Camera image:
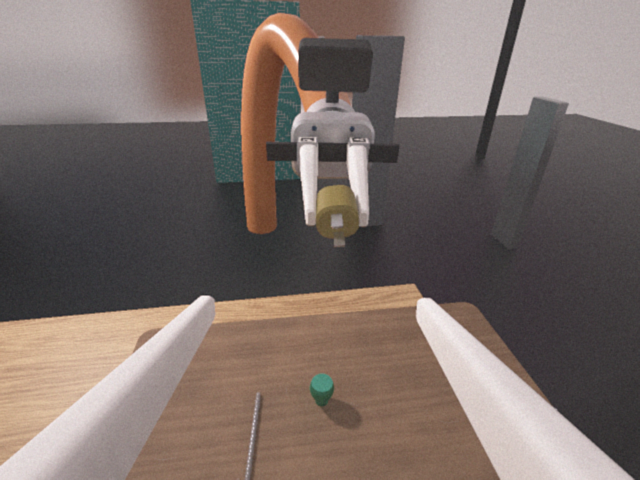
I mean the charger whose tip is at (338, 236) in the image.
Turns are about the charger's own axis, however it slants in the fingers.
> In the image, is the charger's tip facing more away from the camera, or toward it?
Toward
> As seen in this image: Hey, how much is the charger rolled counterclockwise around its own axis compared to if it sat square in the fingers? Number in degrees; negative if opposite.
9
